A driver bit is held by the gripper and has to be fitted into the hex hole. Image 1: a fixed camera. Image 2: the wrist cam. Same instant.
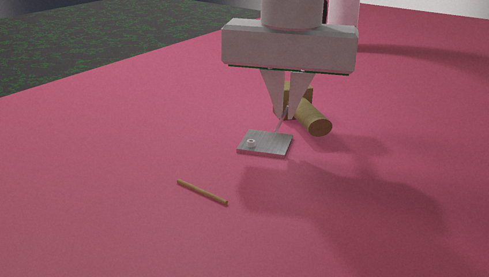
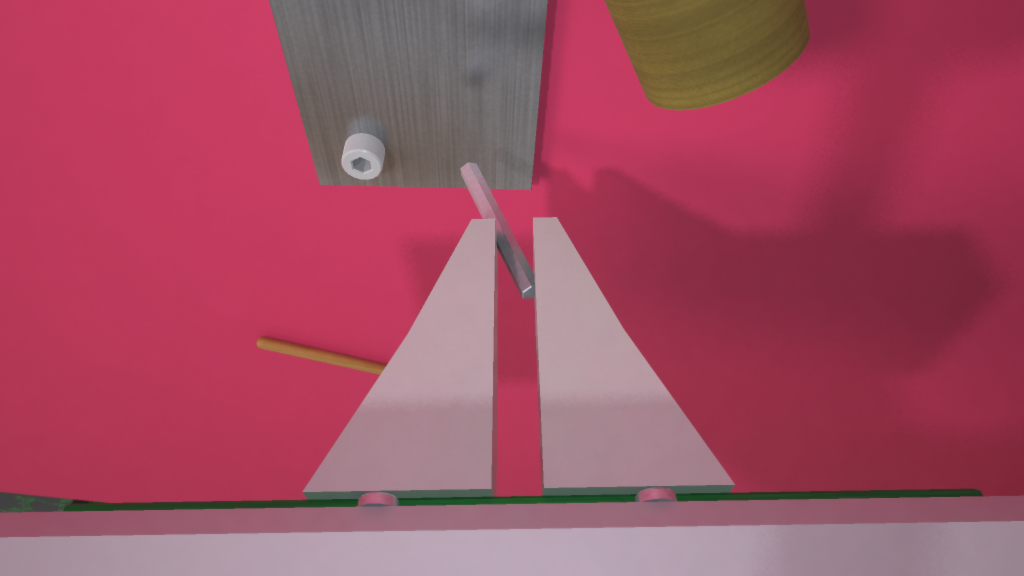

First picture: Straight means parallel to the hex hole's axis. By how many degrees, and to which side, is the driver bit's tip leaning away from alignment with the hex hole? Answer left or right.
21 degrees, left

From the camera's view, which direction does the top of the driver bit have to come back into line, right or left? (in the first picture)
Left

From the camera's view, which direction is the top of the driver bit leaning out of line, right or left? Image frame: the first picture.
Right

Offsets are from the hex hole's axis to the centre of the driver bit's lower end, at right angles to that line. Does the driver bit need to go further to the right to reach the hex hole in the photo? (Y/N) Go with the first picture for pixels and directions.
N

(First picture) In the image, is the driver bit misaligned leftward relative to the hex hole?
No

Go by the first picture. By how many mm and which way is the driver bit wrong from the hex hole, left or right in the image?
27.3 mm right

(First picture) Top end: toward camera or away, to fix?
away

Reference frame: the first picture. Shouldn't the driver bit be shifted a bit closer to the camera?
Yes
